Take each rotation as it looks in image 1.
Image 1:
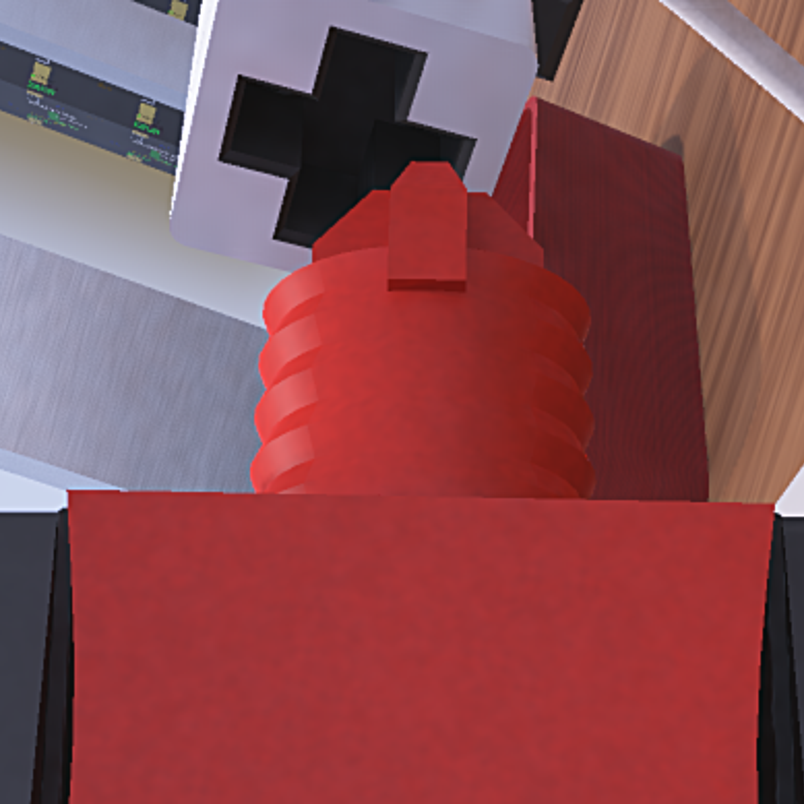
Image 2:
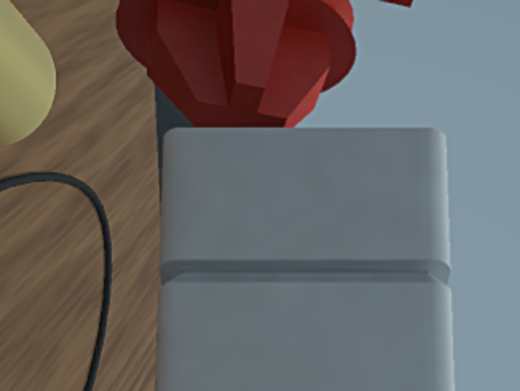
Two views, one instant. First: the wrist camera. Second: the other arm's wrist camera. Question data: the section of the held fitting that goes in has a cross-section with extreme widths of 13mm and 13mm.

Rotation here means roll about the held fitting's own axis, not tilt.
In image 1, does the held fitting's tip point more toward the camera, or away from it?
away
